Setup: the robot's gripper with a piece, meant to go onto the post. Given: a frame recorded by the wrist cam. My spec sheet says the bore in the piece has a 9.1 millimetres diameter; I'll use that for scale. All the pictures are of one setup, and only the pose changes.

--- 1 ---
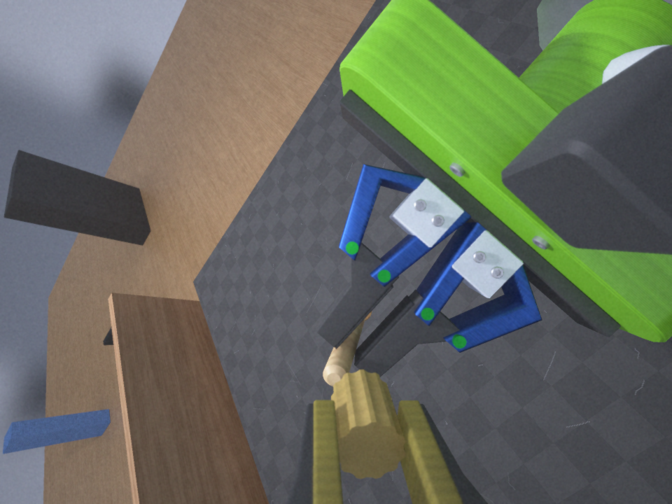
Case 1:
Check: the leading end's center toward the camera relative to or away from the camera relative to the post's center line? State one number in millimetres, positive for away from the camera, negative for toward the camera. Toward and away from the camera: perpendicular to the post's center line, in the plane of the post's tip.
-5.8

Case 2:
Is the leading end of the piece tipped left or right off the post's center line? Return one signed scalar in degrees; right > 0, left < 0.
-16

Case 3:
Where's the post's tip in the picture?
(333, 379)

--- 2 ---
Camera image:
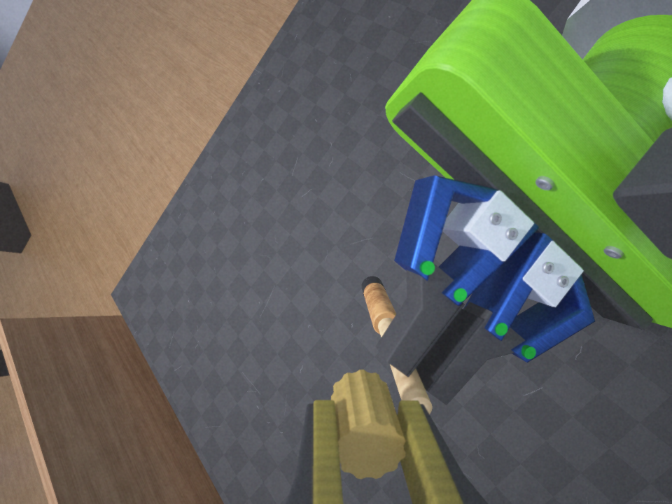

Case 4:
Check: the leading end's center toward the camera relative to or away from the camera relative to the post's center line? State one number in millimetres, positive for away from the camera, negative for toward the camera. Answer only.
-12.7

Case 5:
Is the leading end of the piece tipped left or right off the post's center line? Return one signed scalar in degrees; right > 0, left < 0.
-2

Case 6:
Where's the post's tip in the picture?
(420, 413)

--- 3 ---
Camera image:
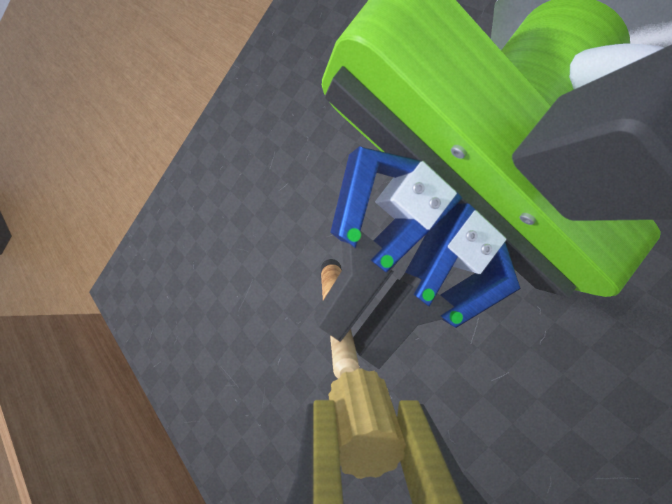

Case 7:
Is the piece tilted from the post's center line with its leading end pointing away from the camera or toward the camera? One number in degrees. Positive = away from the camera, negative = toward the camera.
-8

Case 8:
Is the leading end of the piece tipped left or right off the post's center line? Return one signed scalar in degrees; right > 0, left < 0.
-2

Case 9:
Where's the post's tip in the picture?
(347, 373)

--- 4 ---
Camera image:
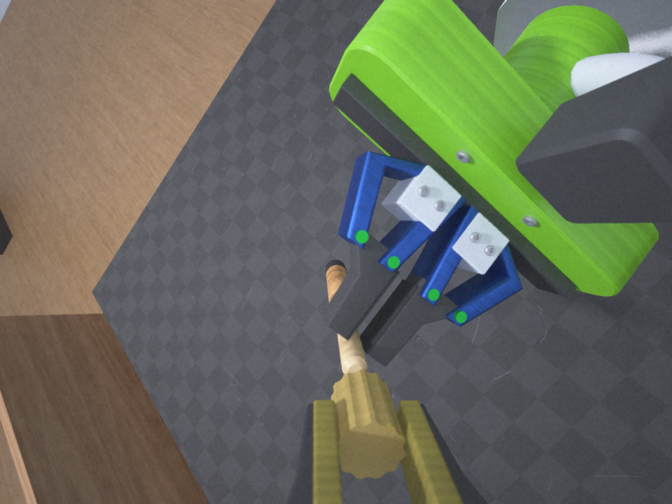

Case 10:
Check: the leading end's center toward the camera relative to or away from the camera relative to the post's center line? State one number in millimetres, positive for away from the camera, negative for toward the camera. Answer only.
0.0

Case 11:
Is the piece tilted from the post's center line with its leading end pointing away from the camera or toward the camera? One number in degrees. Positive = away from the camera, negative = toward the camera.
0

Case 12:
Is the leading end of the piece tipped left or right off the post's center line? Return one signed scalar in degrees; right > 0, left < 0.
0

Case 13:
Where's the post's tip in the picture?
(355, 370)

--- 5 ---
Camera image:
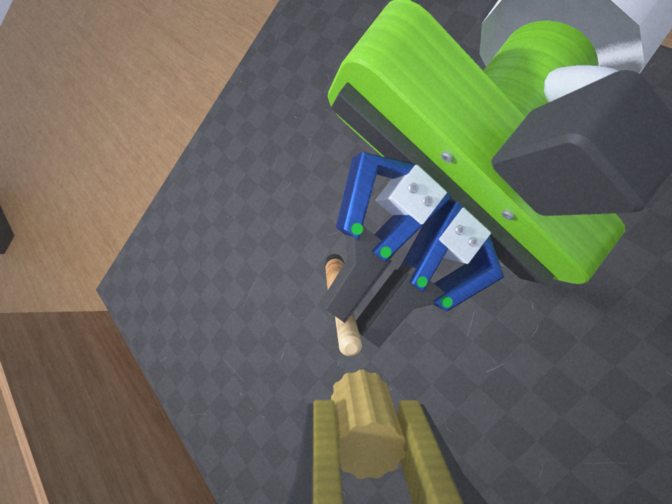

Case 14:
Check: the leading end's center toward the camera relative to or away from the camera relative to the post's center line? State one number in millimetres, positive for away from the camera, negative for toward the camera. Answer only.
0.0

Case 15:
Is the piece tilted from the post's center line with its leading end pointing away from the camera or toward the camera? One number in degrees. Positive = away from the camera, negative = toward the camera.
0

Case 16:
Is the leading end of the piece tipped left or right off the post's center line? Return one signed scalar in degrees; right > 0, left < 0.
0

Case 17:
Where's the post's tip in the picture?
(351, 348)

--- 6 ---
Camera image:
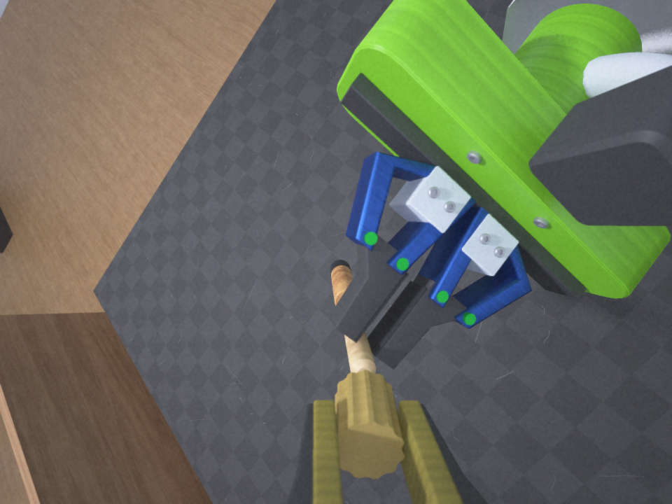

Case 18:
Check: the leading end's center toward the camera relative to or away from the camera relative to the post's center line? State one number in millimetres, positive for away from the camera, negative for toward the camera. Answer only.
-0.6

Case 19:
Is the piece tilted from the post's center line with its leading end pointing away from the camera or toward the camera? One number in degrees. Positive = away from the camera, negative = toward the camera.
2

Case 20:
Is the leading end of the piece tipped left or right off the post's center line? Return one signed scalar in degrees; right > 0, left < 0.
5

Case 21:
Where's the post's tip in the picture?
(364, 373)

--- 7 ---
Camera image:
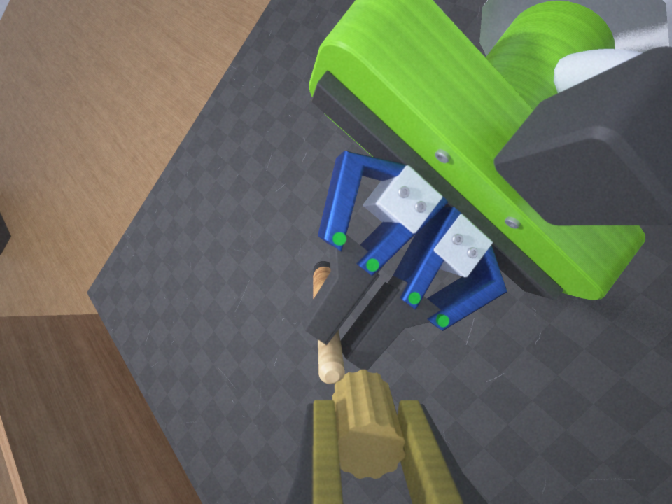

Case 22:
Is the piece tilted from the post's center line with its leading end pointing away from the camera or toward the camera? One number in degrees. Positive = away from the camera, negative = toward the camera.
0

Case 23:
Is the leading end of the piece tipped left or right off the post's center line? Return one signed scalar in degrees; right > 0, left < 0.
2

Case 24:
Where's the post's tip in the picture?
(332, 376)

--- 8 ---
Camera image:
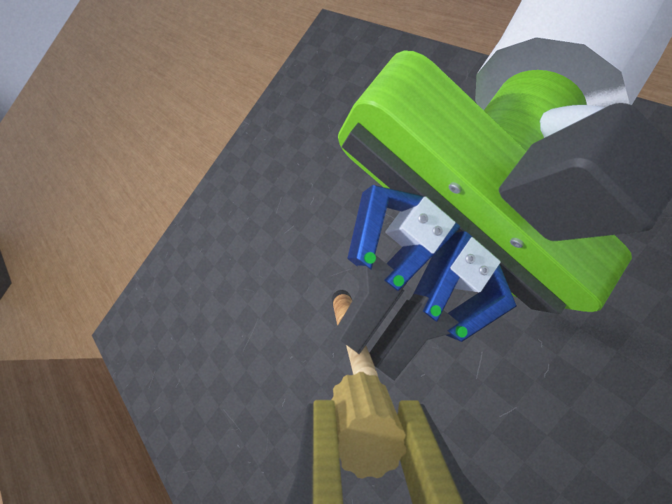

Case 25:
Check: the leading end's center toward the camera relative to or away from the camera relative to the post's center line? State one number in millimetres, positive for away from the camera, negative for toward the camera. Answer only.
-6.3

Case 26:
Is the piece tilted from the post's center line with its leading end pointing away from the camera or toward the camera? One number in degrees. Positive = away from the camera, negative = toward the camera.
0

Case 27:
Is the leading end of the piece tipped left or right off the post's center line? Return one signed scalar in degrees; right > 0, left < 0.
0

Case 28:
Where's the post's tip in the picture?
(367, 380)
